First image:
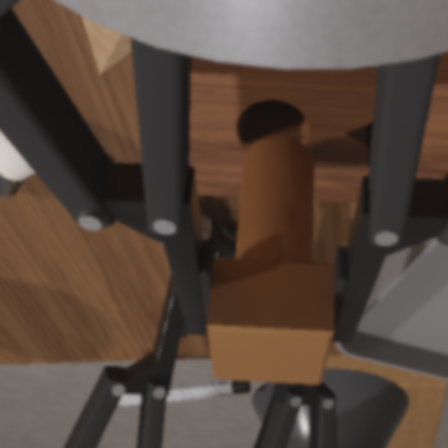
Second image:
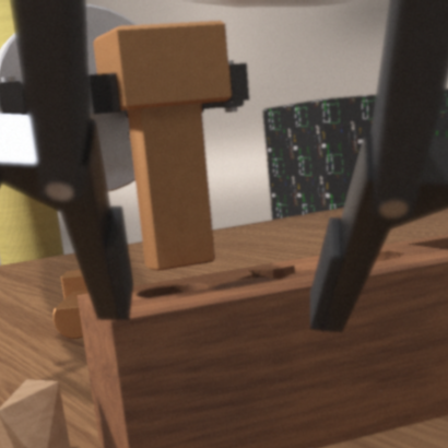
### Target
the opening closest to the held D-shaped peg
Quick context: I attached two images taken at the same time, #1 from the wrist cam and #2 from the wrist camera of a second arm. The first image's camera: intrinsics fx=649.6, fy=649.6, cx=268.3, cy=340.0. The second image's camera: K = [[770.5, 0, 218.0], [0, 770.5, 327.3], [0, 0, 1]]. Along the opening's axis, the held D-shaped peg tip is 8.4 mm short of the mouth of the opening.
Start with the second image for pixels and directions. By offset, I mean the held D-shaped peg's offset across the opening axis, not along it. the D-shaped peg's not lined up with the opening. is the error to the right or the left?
to the right
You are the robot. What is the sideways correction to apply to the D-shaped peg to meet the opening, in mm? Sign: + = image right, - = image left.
-3.5 mm
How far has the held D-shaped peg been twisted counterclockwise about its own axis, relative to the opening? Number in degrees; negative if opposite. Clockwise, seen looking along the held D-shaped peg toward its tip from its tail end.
0
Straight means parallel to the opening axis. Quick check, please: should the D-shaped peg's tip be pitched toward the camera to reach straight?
Yes
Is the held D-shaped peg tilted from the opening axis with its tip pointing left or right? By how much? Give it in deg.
Left, 1 degree
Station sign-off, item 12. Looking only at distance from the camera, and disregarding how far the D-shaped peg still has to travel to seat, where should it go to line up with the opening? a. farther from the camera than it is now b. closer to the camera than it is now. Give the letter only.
a
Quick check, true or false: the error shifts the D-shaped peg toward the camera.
True
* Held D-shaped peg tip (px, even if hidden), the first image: (279, 161)
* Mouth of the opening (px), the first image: (272, 130)
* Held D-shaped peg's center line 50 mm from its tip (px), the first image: (271, 304)
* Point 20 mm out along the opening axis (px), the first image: (269, 179)
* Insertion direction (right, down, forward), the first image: [0.04, -0.86, 0.51]
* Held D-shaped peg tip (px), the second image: (180, 263)
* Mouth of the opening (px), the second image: (172, 290)
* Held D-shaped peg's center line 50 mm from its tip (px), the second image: (162, 90)
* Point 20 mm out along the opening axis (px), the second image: (164, 225)
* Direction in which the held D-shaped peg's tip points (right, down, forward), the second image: [0.09, 0.96, 0.28]
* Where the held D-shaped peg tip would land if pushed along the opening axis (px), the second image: (183, 290)
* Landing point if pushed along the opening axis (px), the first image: (280, 141)
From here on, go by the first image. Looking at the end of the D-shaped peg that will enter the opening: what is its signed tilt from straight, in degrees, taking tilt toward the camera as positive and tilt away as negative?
3°
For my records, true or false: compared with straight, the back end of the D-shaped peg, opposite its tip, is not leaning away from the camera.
False
